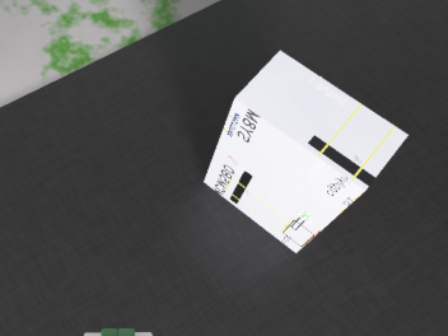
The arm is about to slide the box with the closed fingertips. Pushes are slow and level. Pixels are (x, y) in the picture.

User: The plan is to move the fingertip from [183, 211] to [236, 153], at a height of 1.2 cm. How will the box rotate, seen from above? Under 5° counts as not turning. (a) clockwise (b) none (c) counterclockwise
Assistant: a
